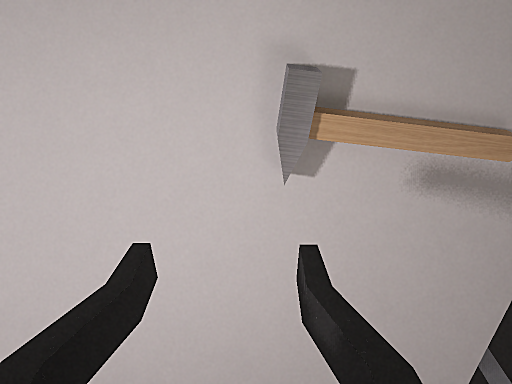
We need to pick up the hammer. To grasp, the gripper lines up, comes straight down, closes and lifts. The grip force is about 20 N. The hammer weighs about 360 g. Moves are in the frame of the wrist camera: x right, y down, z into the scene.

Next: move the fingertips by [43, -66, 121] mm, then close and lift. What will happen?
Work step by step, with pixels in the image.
Open fingertips: [249, 154] and [328, 155]
Their height above the table: 6 mm
Way in: clear.
The fingers overlap it by 18 mm from their tips.
Width at the pads: 18 mm
Once gripped, the pads press on it about 15° from head-on.
Weight: about 360 g
Center of mass: [307, 119], 35 mm horizontally from the middle of where it's gripped
The pads can hold that.
Answer: It's held firmly, and lifts cleanly.
